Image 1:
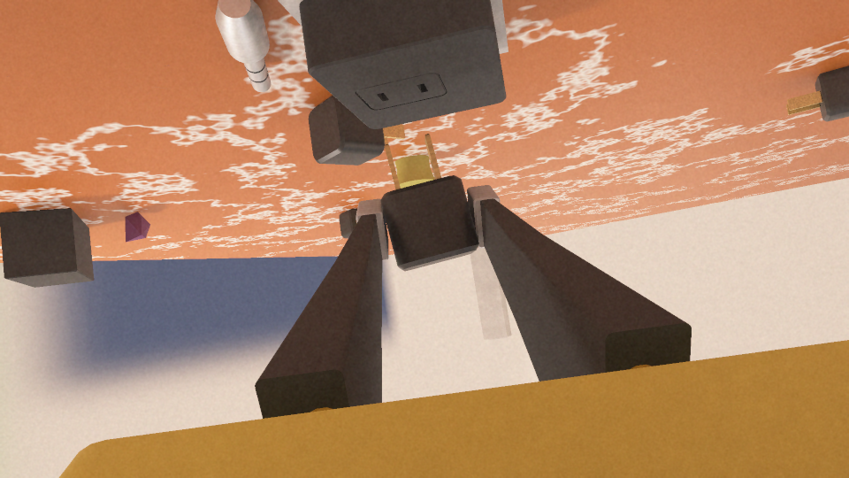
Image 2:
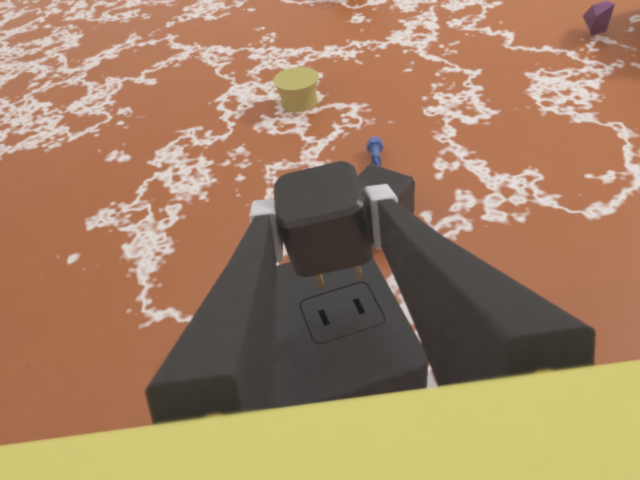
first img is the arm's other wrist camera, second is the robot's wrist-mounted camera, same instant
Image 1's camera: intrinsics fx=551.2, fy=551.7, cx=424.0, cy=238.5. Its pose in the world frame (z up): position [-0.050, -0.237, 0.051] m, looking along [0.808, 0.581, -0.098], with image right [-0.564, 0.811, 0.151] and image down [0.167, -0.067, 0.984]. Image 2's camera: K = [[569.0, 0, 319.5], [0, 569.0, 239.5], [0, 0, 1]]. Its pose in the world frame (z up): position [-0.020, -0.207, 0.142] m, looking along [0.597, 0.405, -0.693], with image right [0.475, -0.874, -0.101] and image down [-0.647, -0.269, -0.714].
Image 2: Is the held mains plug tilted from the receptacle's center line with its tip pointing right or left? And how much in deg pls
Right, 6°
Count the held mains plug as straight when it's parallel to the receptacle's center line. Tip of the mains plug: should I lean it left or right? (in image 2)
Left.
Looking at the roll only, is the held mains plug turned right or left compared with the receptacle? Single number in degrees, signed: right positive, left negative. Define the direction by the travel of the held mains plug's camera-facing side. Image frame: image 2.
-12
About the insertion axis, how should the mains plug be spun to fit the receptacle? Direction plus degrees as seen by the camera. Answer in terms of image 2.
CCW 12°
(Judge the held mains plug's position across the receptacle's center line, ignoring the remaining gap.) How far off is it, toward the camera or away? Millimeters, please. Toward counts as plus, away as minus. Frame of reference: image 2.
-1.3 mm
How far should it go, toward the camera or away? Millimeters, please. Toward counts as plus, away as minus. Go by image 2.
+1.3 mm
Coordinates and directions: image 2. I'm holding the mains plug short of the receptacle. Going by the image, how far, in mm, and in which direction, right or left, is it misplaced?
0.9 mm, right
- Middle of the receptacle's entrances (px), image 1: (402, 92)
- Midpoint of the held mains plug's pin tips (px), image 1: (406, 141)
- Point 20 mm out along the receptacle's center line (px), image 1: (412, 155)
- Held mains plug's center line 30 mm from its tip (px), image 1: (432, 235)
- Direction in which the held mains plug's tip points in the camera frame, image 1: [-0.26, -0.96, 0.08]
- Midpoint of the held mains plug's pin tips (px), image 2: (340, 279)
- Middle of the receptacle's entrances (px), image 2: (341, 311)
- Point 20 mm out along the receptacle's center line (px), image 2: (336, 272)
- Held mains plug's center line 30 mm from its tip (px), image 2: (321, 211)
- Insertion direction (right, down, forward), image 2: [0.10, 0.71, 0.69]
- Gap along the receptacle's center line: 15.0 mm
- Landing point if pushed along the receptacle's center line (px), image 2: (343, 308)
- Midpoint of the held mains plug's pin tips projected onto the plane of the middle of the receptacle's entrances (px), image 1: (399, 94)
